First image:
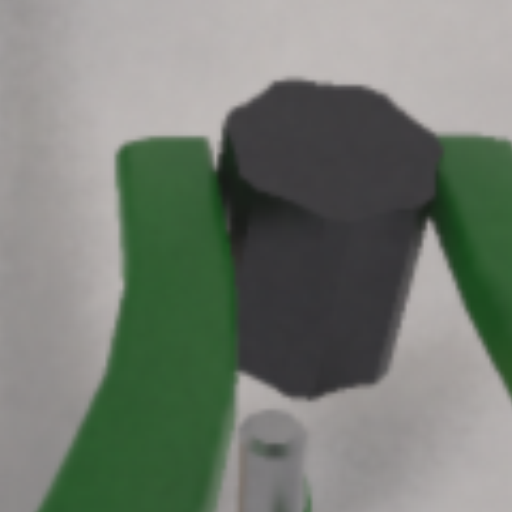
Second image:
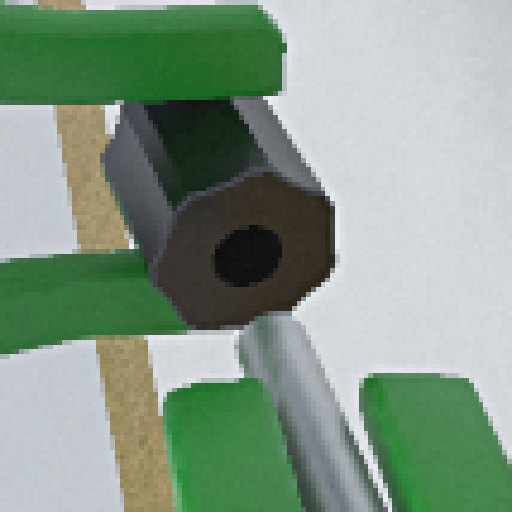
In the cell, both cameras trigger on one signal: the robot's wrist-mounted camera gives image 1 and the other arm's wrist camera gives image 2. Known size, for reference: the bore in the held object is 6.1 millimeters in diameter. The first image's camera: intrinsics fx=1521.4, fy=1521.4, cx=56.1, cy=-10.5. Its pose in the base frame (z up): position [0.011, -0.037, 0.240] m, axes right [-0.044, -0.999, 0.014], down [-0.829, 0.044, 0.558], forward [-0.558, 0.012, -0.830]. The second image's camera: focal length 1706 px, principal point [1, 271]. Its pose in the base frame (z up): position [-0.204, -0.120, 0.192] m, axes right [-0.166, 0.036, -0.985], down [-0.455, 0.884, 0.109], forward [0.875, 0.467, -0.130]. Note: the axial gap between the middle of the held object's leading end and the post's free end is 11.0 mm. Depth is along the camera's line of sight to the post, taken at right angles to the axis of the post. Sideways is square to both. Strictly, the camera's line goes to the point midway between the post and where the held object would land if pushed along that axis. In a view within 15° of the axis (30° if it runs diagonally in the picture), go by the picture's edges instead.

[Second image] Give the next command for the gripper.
Swing the held object's tail end 3° to the right and 8° away from the viewer, pivoting on its leading end. Shift the held object 0.9 mm to the left and 1.5 mm away from the viewer. Then guide it straight on.
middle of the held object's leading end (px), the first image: [296, 323]
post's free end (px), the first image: [273, 426]
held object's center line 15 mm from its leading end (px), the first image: [325, 184]
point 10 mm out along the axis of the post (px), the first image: [275, 335]
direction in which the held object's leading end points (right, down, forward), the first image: [-0.06, 0.83, 0.56]
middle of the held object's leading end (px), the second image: [247, 256]
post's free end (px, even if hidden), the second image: [270, 340]
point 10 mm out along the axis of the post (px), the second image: [245, 280]
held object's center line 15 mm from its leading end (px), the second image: [199, 168]
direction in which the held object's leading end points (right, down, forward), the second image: [0.17, 0.54, -0.82]
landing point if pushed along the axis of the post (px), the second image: [274, 320]
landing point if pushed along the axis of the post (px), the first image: [292, 423]
